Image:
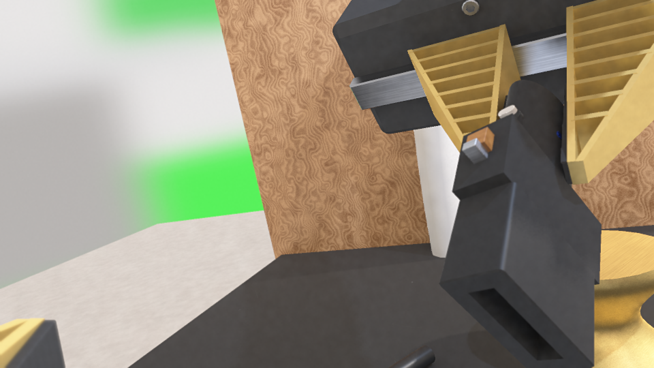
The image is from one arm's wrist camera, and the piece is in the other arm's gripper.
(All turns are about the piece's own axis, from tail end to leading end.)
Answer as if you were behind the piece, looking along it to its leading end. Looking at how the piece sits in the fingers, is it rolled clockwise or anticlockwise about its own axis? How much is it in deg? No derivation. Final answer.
Clockwise, 19 degrees
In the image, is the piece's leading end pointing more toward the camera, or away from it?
Toward
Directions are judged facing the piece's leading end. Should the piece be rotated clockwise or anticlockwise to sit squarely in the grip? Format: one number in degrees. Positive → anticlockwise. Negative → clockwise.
-19
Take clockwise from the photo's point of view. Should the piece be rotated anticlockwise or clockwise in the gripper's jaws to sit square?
Clockwise
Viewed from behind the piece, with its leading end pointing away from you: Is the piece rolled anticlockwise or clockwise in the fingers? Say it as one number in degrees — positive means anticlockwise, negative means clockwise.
-19
